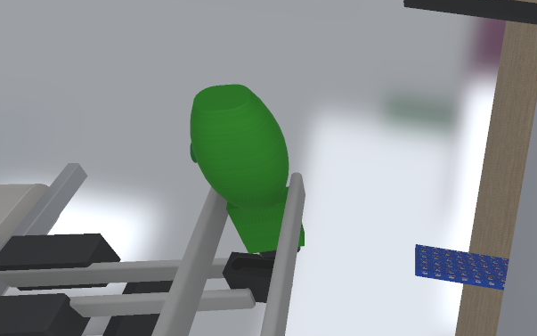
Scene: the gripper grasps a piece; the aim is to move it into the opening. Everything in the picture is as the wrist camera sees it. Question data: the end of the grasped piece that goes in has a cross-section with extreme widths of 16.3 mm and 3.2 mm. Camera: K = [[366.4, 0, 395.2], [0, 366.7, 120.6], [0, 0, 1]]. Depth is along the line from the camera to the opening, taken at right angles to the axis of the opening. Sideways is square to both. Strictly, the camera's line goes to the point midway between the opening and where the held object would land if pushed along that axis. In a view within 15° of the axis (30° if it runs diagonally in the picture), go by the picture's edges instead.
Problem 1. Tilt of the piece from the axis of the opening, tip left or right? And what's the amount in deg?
2° right
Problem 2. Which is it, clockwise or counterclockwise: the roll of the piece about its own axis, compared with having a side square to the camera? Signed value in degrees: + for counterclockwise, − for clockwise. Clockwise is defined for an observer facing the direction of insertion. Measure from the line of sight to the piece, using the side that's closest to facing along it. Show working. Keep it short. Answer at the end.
Across its tip, its midline runs from [261, 254] to [299, 249]
Square to the camera, that would run from [262, 260] to [298, 243]
So it's rolled about 20° clockwise
Answer: -20
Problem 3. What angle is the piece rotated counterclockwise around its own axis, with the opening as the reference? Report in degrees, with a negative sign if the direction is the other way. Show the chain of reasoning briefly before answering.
Across its tip, its midline runs from [261, 254] to [299, 249]
Matched to the opening, that would run from [262, 250] to [298, 253]
So it's rolled about 15° counterclockwise
Answer: 15
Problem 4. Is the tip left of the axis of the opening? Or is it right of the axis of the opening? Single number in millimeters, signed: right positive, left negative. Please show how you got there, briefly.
Tip at [280, 251], opening at [254, 264]
Gap along the axis ≈ 1.2 mm
Pushed straight in, it lands at [281, 253]
Its miss has a component of 29.6 px right
Scale that way ≈ 2.69 px/mm
Offset = 29.6 / 2.69 = 11.0 mm
Answer: 11.0
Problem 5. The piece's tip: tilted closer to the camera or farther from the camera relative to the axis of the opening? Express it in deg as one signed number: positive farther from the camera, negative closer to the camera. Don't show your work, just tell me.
3
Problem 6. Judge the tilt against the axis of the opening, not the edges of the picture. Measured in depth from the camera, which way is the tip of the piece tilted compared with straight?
Away from the camera
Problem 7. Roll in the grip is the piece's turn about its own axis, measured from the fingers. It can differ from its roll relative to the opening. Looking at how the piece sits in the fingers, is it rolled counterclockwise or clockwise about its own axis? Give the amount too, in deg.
6° counterclockwise
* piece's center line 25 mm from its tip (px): [268, 219]
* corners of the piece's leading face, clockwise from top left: [262, 251], [299, 245], [299, 252], [261, 258]
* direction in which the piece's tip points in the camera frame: [-0.04, 0.72, 0.69]
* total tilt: 4°
